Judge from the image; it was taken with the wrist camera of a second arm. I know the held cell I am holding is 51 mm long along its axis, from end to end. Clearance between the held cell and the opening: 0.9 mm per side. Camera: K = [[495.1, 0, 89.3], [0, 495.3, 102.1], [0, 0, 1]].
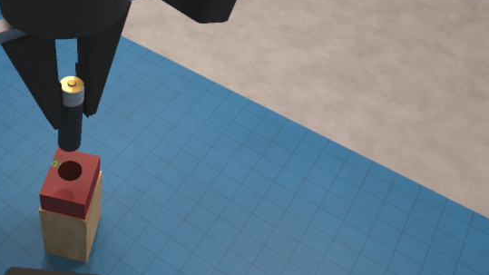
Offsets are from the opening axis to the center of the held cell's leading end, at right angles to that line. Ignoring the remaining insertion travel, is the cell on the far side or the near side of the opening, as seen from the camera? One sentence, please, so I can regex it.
It is on the far side.

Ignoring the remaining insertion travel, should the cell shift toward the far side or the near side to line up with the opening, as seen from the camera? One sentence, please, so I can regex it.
It should shift toward the near side.

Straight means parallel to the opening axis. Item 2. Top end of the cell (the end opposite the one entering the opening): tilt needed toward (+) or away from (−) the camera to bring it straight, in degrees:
2°

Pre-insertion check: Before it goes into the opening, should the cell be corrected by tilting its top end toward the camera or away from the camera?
Its top end should be tilted 2° toward the camera.

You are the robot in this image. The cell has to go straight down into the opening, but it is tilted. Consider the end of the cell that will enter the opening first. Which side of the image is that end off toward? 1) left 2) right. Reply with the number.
1

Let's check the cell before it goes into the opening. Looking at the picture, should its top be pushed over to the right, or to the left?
Left

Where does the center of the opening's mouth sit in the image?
(70, 170)

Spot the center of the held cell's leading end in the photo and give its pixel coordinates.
(69, 143)

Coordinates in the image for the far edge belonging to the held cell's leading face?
(68, 134)

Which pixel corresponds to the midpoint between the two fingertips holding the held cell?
(71, 116)

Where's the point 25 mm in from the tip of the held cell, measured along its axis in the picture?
(70, 115)

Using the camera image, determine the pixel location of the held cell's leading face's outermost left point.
(57, 143)

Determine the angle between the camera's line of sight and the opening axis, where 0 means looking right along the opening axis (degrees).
35

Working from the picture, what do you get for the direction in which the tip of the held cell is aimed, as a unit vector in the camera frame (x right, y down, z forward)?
[-0.06, 0.71, 0.70]

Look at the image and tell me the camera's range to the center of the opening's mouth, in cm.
32.8 cm

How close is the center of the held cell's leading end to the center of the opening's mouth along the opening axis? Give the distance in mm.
25 mm

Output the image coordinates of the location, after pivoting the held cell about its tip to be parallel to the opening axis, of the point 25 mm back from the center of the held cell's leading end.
(67, 116)

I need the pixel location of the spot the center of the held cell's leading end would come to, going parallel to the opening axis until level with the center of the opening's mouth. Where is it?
(70, 167)
